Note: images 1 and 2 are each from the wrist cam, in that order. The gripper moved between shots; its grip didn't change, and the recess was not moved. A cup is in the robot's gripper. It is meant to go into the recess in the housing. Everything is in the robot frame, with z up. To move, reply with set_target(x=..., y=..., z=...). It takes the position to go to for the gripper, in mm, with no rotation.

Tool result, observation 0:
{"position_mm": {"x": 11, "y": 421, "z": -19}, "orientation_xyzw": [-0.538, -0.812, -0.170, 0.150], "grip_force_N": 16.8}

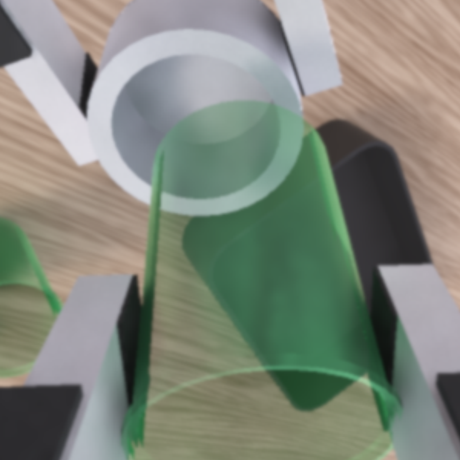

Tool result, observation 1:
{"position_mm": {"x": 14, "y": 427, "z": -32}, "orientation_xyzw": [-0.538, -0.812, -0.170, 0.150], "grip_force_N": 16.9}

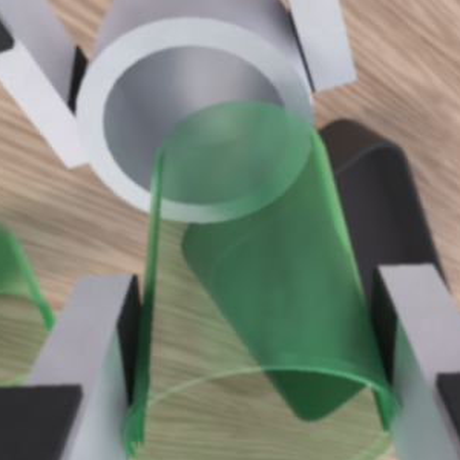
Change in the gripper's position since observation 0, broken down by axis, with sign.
{"x": 3, "y": 6, "z": -13}
